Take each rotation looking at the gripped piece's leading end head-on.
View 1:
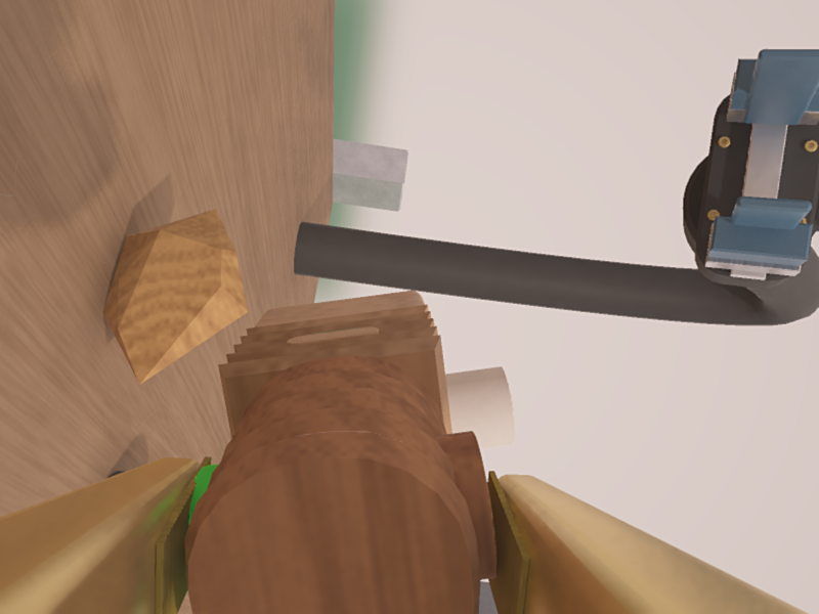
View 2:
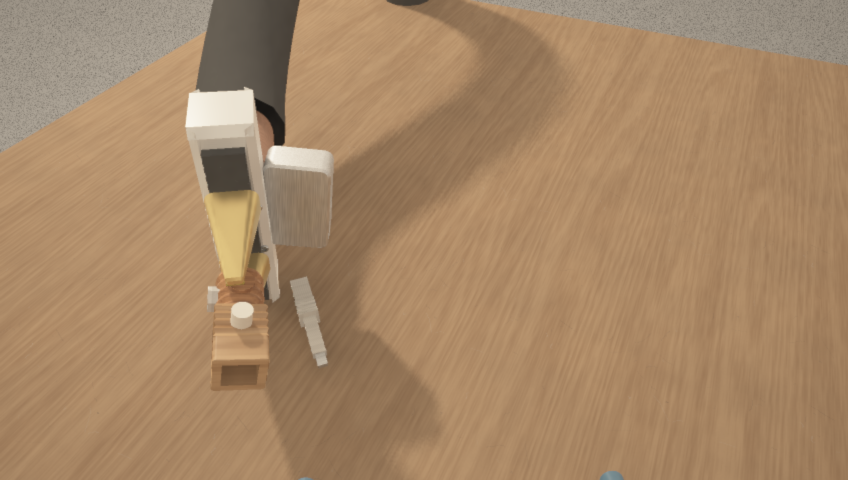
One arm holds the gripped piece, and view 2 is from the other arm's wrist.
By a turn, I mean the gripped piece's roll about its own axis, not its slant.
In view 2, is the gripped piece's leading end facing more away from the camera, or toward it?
toward

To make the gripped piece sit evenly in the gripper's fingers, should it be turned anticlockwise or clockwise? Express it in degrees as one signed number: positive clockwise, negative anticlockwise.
-11.5
